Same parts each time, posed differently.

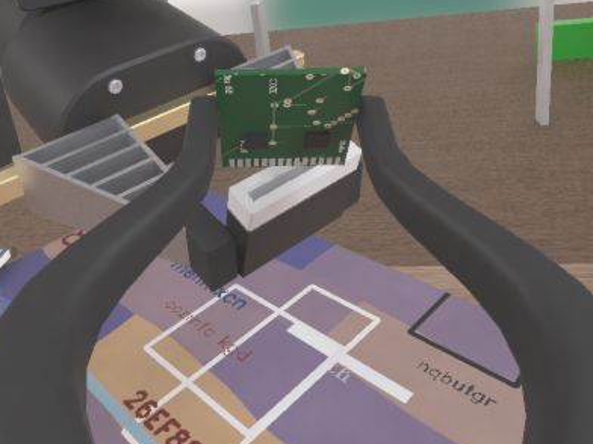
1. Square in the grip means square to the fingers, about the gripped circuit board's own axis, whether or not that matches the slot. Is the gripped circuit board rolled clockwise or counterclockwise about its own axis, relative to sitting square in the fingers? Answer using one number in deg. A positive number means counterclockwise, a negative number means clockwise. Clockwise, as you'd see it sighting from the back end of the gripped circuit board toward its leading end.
1.1

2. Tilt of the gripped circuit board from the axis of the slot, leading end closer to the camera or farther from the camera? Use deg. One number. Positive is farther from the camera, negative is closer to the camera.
11.4

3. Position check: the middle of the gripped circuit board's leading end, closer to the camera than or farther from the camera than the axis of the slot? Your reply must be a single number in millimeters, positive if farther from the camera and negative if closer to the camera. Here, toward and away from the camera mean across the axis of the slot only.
-5.0

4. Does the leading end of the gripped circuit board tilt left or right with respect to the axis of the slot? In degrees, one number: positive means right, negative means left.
2.8

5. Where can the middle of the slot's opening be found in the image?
[298, 169]

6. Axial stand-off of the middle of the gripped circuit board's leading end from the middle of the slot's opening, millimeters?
6.3 mm

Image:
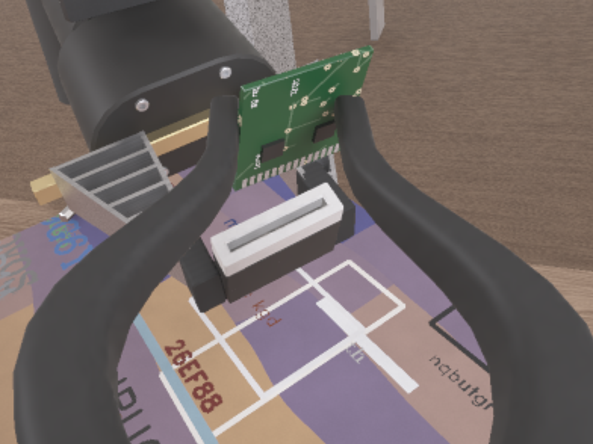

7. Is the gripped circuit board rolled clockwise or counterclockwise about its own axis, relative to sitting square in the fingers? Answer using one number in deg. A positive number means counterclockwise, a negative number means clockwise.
26.7

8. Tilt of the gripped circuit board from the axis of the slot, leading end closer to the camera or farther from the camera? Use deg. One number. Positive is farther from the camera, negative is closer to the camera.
-3.2

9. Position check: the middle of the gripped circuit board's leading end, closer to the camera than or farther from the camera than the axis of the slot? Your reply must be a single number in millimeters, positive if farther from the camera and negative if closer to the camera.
1.1

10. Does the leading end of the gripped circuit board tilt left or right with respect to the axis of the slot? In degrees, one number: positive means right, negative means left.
-4.6

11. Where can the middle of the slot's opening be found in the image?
[278, 222]

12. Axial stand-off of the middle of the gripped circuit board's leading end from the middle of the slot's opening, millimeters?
28.3 mm

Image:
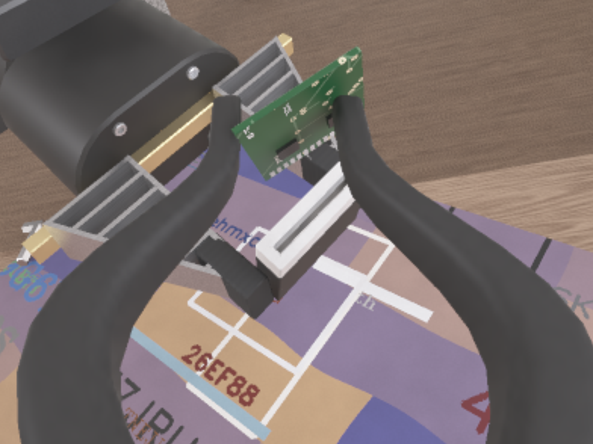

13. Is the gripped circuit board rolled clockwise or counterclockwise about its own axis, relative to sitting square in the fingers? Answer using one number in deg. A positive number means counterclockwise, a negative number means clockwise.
32.0

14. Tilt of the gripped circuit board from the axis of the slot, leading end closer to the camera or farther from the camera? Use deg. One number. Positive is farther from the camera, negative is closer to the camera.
13.7

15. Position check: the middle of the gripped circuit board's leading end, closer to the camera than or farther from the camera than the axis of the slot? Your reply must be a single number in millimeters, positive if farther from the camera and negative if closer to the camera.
6.5

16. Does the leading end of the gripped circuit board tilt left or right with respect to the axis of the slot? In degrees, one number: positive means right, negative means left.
7.8

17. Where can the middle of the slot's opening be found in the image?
[314, 210]

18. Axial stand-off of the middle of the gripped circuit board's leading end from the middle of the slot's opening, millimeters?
24.2 mm

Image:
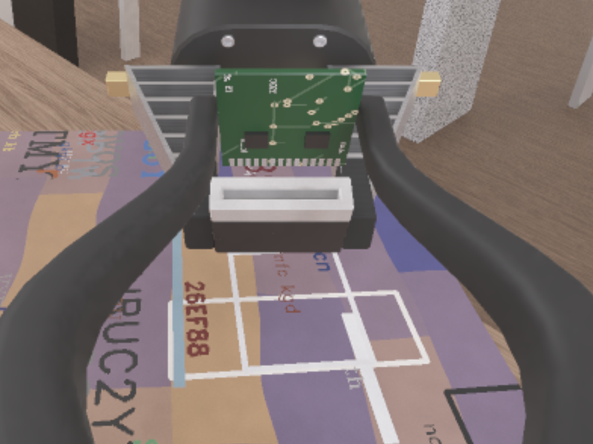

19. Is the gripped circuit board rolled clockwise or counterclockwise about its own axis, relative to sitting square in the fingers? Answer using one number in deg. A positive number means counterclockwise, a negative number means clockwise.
0.0

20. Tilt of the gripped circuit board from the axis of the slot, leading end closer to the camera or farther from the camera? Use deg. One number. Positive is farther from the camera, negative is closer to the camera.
0.0

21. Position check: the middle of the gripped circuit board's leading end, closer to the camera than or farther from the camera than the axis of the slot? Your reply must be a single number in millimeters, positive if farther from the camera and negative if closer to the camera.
0.0

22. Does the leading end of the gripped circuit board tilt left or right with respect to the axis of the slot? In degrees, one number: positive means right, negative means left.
0.0

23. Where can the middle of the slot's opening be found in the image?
[281, 193]

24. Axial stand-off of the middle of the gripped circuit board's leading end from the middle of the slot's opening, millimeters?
15.5 mm

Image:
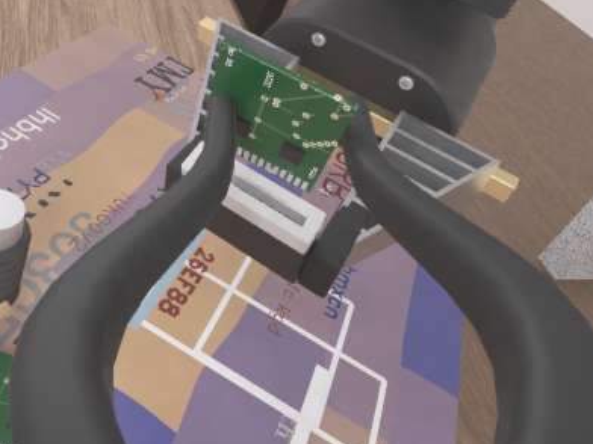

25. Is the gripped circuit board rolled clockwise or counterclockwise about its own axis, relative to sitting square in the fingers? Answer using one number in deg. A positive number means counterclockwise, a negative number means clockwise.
-26.4

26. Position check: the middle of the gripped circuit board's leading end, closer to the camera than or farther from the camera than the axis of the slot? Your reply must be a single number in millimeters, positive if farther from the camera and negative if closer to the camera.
3.3

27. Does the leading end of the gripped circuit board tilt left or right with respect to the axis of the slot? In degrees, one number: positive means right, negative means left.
-6.7

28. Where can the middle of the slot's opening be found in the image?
[252, 189]

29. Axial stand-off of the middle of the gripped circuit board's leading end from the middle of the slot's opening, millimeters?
8.0 mm

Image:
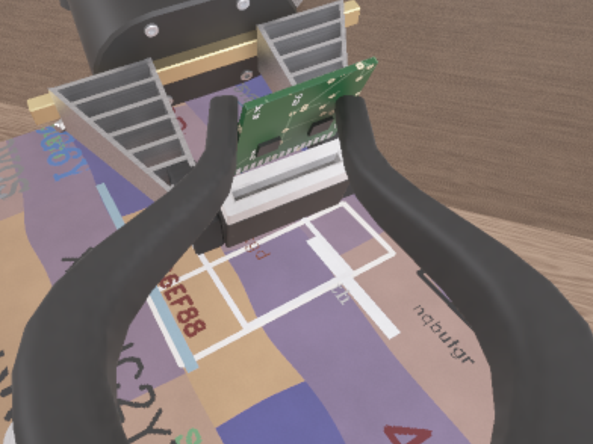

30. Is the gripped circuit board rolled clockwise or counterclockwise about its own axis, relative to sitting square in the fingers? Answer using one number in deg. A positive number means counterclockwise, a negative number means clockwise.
25.8

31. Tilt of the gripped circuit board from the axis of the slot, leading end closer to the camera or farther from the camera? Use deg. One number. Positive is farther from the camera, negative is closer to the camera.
0.0

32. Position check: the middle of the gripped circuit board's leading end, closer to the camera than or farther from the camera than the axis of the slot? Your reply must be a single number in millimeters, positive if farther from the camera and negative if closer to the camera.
0.2

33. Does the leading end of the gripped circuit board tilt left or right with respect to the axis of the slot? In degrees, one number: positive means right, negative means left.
-5.1

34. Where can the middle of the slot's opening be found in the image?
[287, 175]

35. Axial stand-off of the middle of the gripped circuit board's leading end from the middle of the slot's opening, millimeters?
11.6 mm

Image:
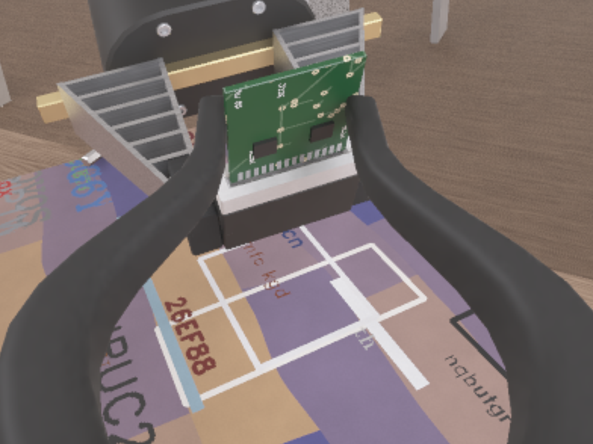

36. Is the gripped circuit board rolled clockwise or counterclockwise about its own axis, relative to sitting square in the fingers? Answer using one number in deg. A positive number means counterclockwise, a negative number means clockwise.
18.8

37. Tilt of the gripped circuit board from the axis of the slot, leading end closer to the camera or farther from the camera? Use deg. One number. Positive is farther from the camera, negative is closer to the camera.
0.0

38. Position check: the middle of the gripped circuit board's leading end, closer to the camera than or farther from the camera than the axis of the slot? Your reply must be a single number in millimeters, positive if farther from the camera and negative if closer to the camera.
-0.3

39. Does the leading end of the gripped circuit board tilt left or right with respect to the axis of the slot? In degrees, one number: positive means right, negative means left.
0.1

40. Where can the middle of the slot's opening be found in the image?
[289, 163]

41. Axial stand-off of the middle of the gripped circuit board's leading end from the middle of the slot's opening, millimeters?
0.2 mm

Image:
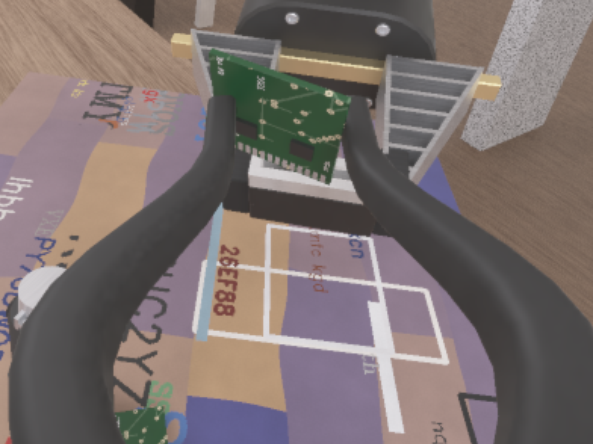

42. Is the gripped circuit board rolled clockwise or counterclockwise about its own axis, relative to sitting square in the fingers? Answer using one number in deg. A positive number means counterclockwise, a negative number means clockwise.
-24.5

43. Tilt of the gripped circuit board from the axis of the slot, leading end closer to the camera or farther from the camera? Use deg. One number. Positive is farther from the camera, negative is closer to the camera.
0.8

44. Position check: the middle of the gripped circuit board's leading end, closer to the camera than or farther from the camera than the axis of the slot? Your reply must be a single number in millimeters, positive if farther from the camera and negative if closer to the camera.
-7.9

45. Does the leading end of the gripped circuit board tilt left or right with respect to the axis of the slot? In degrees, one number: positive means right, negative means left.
-0.3

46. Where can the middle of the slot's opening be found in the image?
[318, 170]

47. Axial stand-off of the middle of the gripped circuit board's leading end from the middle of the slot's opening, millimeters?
16.5 mm
